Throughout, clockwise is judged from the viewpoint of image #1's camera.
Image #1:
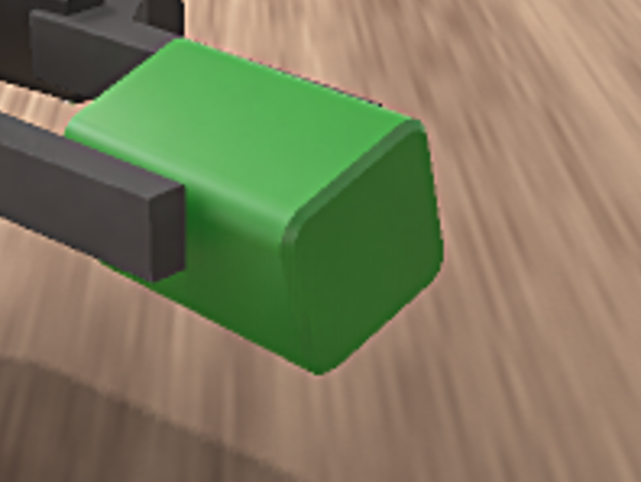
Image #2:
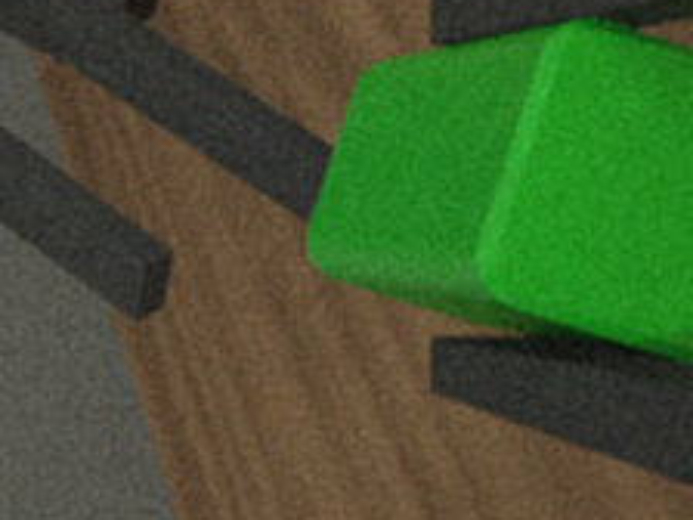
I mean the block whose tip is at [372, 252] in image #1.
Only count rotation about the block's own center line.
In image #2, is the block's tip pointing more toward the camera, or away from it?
Away

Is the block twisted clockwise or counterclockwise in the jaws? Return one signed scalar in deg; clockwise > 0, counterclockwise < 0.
-18
